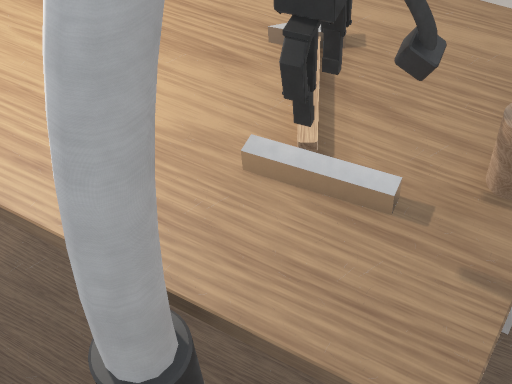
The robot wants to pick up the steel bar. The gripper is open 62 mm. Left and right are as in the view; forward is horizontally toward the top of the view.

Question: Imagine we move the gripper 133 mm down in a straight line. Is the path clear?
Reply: No
